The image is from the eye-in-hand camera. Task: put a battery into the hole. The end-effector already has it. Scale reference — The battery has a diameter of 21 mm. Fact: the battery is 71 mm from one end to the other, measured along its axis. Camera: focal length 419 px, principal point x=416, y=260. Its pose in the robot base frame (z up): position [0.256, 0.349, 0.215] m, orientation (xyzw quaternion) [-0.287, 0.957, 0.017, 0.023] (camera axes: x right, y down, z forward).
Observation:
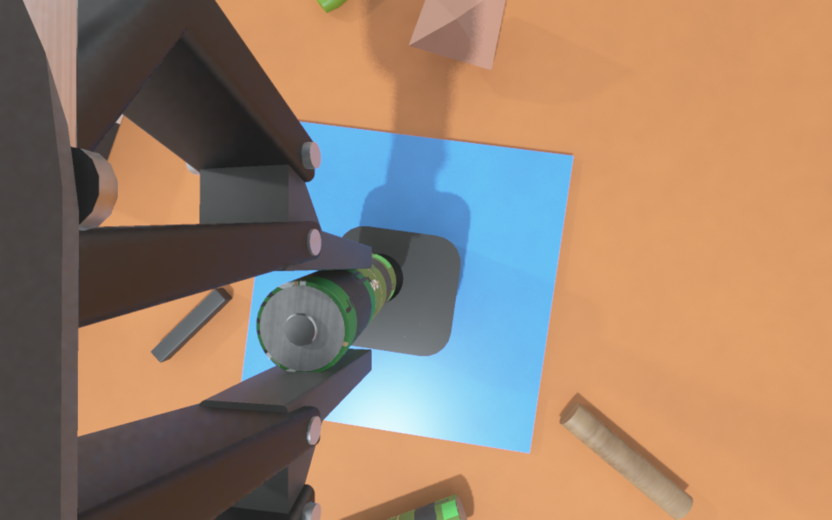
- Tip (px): x=368, y=280
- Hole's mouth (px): x=378, y=278
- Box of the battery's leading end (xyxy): [342, 253, 396, 307]
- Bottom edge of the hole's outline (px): x=378, y=303
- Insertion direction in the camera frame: [0.05, -0.02, 1.00]
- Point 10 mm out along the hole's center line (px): x=374, y=280
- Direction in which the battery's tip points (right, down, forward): [0.10, -0.10, 0.99]
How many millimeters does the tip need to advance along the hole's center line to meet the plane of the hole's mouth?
Hard to tell when looking along the axis: probably 12 to 31 mm. A look from the side would settle it.
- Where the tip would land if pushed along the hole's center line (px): x=375, y=277
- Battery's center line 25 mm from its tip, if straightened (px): x=356, y=285
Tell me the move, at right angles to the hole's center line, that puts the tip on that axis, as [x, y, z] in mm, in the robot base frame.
[-1.0, -0.2, 0.0]
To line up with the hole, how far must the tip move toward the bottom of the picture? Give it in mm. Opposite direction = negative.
0.4
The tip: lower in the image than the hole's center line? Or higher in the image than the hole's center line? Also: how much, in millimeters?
Higher, 0.4 mm
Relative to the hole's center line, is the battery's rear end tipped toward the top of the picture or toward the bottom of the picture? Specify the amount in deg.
Down, 5°
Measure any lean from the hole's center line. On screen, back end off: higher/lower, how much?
Lower, 5°
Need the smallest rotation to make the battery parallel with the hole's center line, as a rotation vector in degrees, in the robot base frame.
[5, 1, 0]
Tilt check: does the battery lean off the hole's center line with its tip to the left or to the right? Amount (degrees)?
Right, 2°
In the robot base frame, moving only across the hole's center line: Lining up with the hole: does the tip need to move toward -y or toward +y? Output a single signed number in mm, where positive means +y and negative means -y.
-0.2
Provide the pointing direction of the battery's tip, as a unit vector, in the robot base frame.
[0.01, -0.09, -1.00]
